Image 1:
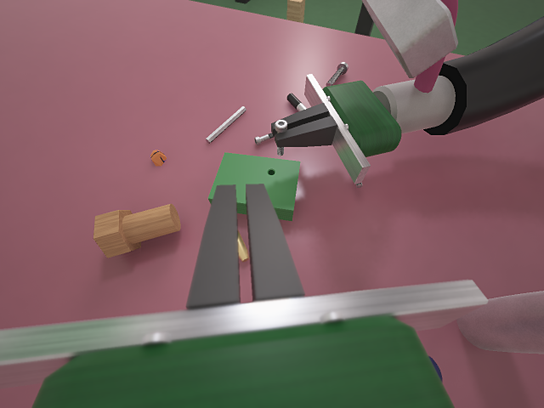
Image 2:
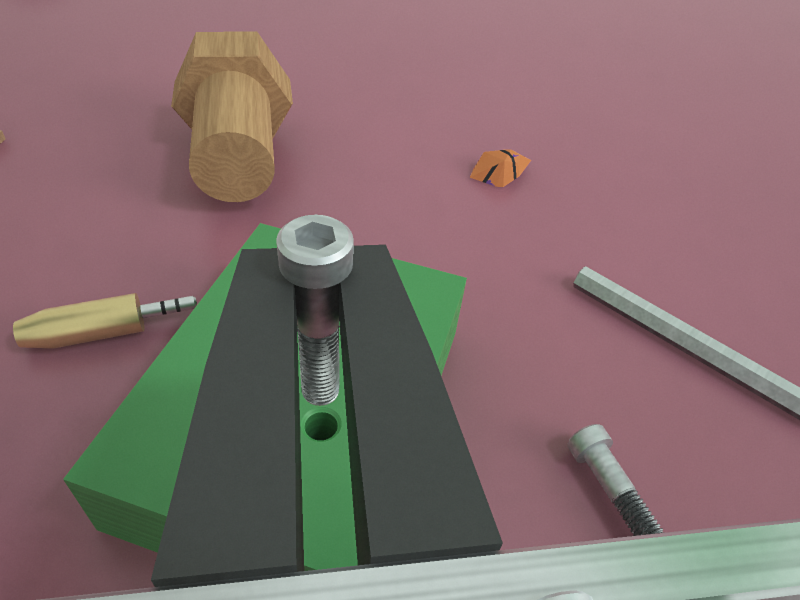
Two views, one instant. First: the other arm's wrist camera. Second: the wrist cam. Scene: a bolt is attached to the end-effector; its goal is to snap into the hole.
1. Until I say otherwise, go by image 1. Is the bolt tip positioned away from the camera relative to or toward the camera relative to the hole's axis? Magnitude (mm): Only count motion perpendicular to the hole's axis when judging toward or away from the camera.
away, 2 mm
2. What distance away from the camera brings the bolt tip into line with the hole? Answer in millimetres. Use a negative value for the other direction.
-2
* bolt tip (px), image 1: (280, 153)
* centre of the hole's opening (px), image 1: (271, 172)
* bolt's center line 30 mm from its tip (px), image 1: (281, 125)
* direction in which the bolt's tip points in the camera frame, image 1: [0.01, 0.51, 0.86]
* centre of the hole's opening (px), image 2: (321, 424)
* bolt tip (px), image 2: (320, 391)
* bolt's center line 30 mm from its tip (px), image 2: (315, 248)
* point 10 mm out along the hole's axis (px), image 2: (320, 393)
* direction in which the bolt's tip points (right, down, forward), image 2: [-0.07, 0.69, 0.72]
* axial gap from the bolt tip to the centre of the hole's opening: 23 mm
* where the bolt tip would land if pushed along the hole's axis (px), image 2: (323, 463)
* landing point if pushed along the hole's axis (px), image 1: (280, 170)
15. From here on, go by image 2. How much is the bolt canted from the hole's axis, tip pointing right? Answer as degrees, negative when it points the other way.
0
